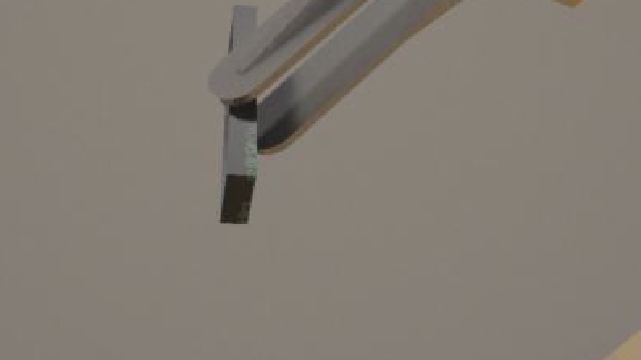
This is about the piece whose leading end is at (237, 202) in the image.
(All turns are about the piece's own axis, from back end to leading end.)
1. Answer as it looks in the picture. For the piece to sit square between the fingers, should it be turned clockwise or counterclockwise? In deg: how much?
30.6 degrees counterclockwise
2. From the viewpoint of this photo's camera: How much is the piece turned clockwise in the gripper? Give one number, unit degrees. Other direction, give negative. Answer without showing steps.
+30.6
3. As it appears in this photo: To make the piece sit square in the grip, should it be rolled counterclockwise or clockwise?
counterclockwise
